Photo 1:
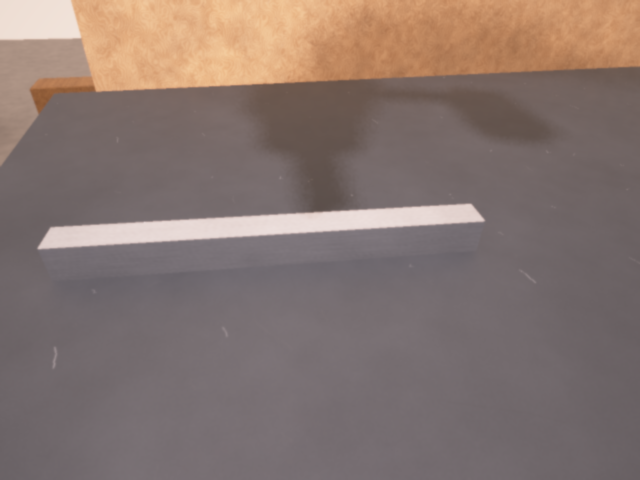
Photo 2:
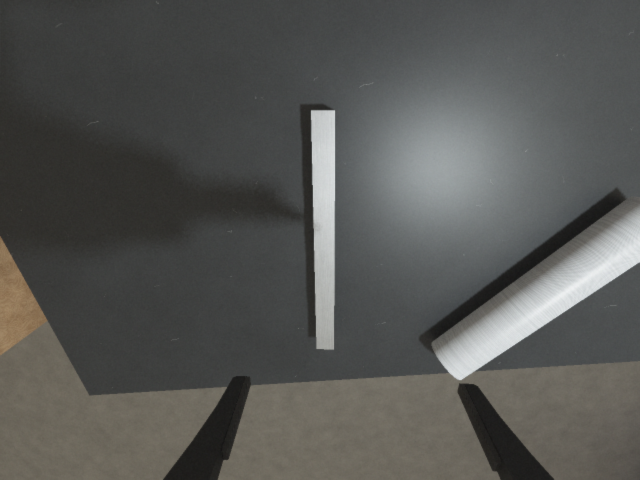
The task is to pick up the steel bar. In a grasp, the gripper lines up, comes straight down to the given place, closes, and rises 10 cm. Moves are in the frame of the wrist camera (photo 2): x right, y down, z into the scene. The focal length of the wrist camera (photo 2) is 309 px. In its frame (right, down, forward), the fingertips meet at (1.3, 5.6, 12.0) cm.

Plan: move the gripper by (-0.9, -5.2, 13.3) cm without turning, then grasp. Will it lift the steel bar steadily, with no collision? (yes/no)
yes

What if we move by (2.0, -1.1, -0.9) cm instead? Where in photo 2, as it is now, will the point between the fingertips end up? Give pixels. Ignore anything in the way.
(411, 364)

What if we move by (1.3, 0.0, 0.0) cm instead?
(387, 383)
